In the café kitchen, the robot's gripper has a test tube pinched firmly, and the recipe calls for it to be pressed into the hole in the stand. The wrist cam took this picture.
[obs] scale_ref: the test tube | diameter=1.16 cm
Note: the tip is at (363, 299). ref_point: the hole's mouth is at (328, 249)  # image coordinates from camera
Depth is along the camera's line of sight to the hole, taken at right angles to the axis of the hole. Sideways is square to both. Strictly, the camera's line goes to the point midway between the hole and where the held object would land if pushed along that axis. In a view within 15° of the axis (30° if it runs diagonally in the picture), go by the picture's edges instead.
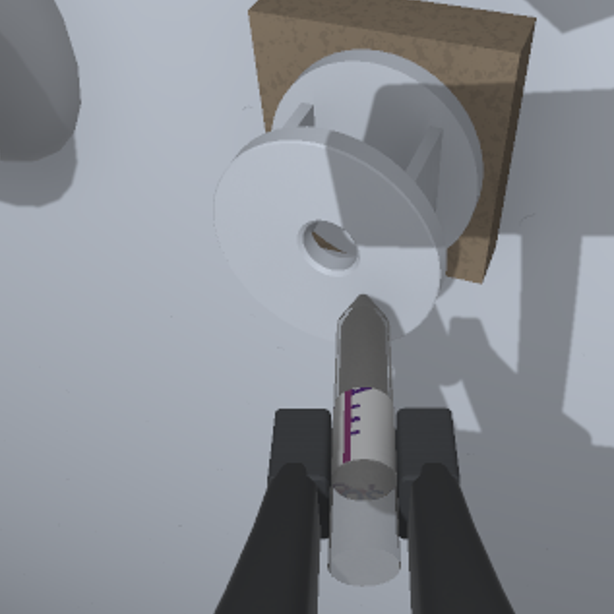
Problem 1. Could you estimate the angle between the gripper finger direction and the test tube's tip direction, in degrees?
0
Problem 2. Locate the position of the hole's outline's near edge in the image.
(337, 229)
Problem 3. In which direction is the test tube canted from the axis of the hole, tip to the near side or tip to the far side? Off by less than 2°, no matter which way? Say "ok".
Far side
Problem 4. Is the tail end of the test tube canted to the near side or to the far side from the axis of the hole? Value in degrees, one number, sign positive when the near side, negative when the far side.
15
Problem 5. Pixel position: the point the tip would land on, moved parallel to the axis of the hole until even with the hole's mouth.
(364, 297)
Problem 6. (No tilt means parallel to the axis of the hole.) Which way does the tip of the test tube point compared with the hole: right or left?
Left
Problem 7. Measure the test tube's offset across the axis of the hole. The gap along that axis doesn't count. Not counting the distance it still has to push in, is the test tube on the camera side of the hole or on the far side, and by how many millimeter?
On the far side, 7 mm.
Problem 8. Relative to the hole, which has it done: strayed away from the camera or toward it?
away
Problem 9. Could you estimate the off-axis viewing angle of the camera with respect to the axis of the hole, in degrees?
45
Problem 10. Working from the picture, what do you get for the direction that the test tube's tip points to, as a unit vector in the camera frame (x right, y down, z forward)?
[-0.01, -0.75, 0.66]
